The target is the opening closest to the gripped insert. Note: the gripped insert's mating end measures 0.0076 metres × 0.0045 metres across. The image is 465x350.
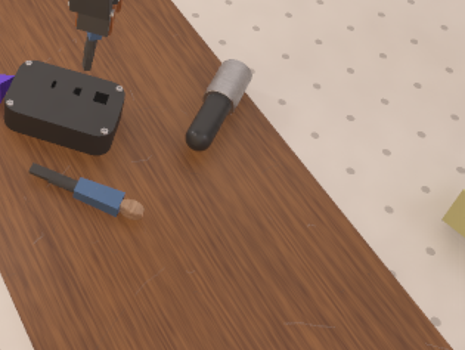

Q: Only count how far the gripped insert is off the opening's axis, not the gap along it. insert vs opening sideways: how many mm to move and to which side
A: 3.7 mm, left
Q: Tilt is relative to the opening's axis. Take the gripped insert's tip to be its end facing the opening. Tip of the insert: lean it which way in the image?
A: Right
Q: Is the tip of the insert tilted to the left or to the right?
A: The tip is tilted to the left.
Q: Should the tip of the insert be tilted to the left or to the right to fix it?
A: The tip should be tilted to the right.
